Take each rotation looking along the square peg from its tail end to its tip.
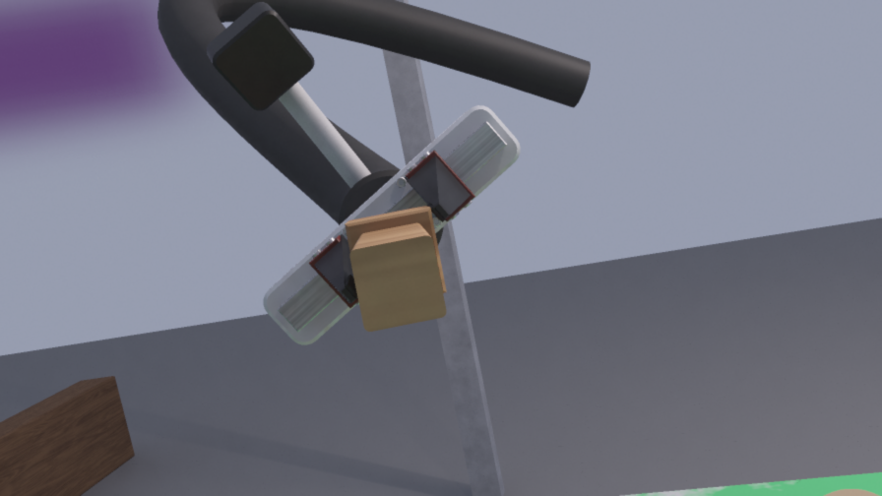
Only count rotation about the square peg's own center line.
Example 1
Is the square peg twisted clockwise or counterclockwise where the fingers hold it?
counterclockwise
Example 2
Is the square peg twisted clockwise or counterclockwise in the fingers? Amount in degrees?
counterclockwise, 31°
